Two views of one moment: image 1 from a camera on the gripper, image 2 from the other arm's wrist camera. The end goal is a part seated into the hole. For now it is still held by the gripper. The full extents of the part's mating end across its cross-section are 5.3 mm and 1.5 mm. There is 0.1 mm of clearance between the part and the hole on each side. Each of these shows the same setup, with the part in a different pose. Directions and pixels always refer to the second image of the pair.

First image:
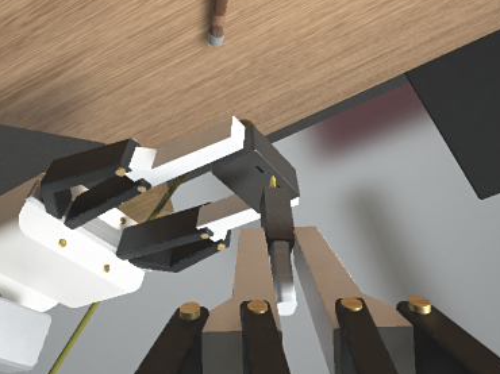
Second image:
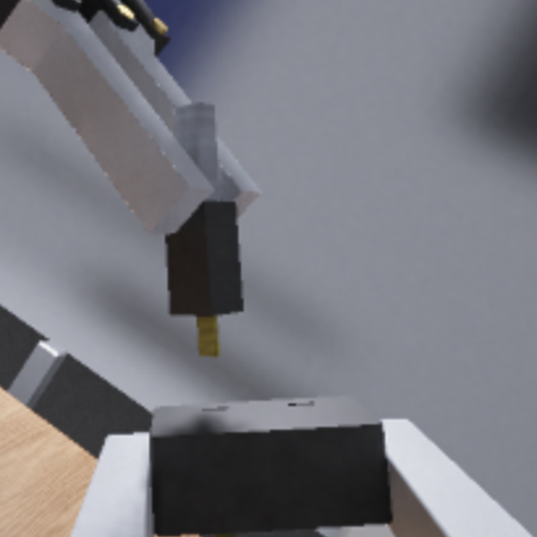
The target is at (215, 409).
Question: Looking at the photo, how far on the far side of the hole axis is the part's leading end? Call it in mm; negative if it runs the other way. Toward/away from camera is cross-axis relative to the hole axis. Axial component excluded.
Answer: 5.9
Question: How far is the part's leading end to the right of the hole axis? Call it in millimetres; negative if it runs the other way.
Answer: -0.5
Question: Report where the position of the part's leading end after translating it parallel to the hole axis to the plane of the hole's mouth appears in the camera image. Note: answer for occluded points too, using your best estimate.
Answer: (212, 402)
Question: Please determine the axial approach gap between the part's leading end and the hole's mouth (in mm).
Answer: 9.3 mm

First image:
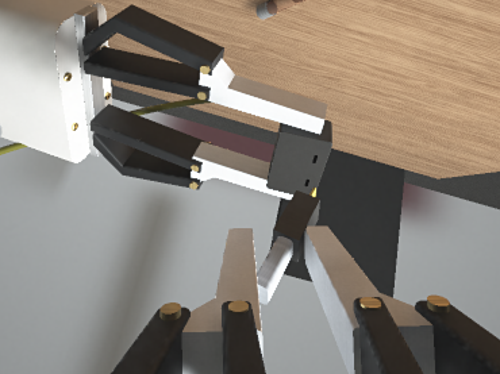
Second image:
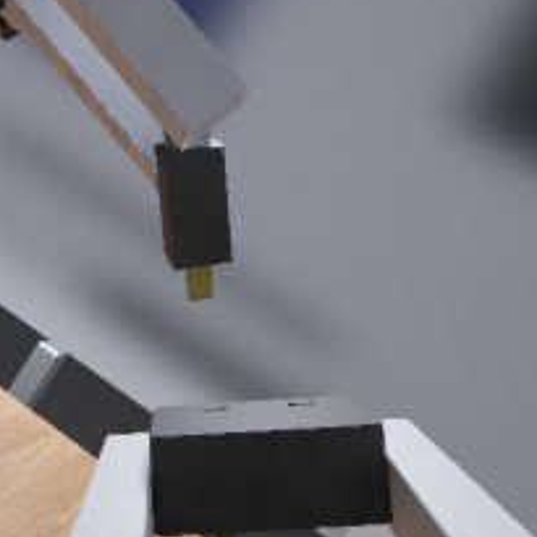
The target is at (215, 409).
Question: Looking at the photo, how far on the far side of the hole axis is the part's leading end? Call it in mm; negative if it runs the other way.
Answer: -0.2
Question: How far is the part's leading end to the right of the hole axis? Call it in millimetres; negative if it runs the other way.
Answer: -1.4
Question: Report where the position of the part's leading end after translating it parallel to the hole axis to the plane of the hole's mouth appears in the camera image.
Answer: (208, 409)
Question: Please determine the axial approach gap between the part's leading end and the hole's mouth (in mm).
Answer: 21.4 mm
